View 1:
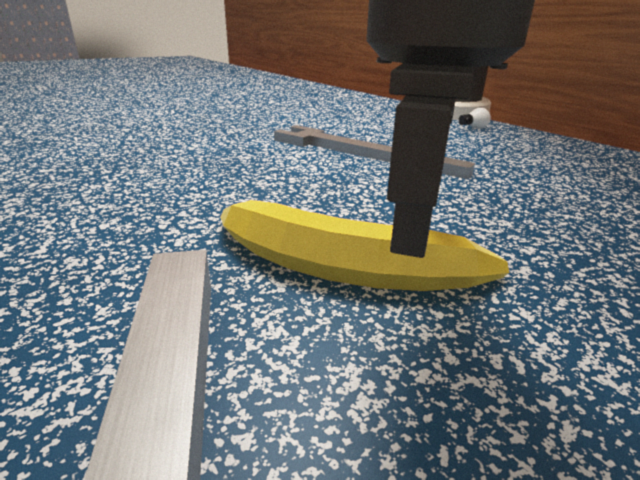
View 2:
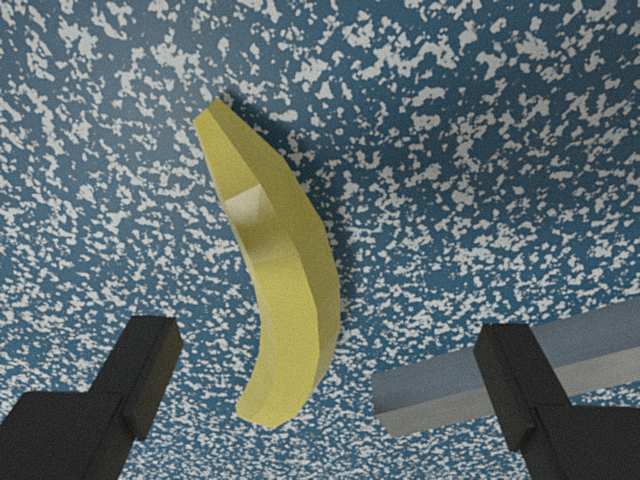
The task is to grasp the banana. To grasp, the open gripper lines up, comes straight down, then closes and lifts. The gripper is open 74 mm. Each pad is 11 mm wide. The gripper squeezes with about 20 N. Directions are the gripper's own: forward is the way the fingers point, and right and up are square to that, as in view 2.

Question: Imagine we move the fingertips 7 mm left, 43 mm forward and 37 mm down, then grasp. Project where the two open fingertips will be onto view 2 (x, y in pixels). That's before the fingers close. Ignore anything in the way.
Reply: (219, 308) and (403, 312)

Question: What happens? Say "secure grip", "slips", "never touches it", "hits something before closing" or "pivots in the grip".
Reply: secure grip
